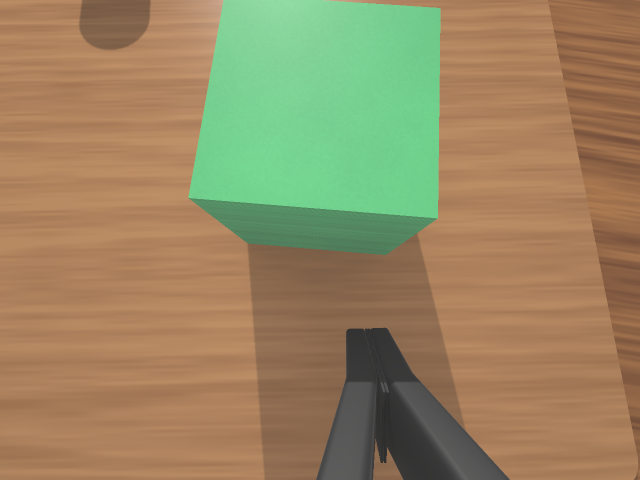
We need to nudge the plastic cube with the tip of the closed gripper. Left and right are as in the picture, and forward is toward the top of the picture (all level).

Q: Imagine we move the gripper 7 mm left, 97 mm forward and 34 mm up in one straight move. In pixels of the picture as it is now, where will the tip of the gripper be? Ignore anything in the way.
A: [352, 40]

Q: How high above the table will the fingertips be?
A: 46 mm

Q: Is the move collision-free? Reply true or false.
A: false
